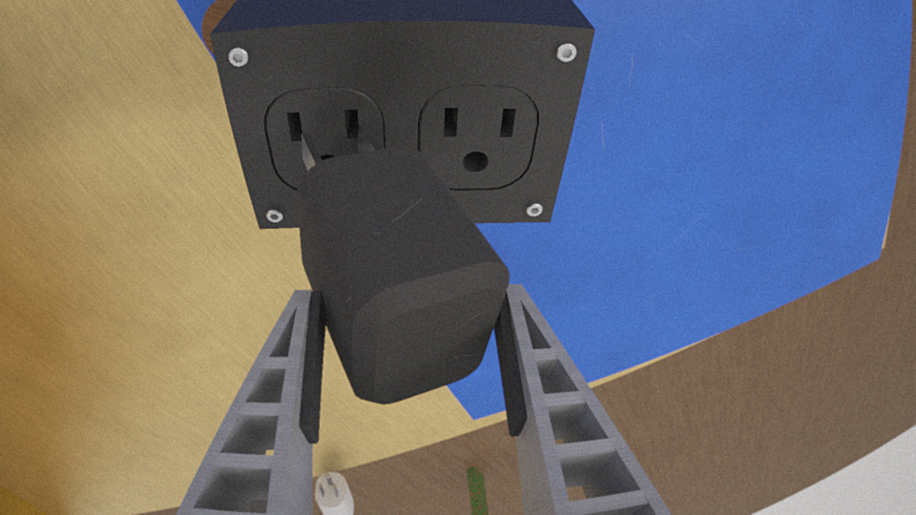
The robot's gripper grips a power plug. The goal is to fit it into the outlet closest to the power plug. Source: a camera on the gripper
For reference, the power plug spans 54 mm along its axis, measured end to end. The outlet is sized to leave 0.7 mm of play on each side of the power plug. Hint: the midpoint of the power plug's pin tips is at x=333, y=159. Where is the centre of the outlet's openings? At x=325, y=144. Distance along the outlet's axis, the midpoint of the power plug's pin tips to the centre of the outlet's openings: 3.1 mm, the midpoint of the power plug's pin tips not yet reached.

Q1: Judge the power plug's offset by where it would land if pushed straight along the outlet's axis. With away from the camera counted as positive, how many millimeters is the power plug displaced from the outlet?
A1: 1.5 mm
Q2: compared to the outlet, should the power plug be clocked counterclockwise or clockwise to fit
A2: counterclockwise
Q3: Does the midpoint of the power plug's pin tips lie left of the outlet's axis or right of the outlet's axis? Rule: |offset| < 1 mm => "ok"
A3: right
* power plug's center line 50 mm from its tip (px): x=425, y=332
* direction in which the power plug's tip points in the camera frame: [-0.45, -0.67, 0.59]
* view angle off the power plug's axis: 38°
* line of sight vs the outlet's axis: 36°
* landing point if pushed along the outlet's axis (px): x=334, y=151
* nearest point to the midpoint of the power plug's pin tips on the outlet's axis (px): x=324, y=152
